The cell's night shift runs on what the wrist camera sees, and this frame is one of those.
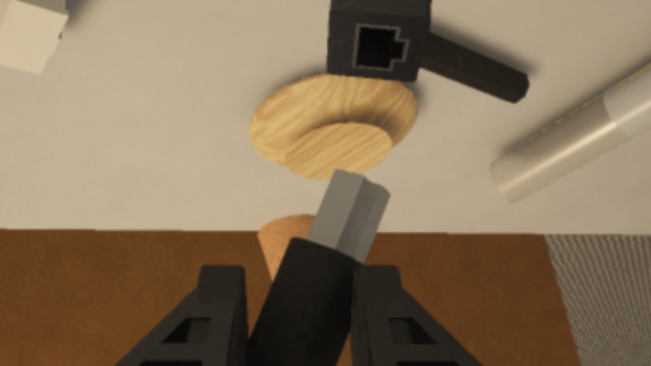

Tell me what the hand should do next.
Swing the gripped connector's back end 16.5° right and 15.3° toward the camera, pivoting on its tip. Turn it 26.2° clockwise, as seen from its back end. Shift the gripped connector 3.4 mm toward the camera. Then push it straight in.

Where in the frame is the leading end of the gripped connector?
(362, 182)

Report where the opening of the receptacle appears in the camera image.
(375, 48)

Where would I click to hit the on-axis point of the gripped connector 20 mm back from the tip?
(323, 278)

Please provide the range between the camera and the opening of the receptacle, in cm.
14.7 cm

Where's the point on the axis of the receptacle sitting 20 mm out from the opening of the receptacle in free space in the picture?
(367, 131)

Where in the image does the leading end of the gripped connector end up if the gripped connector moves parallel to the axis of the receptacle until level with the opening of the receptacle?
(373, 58)

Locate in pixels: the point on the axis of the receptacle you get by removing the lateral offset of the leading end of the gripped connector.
(363, 174)
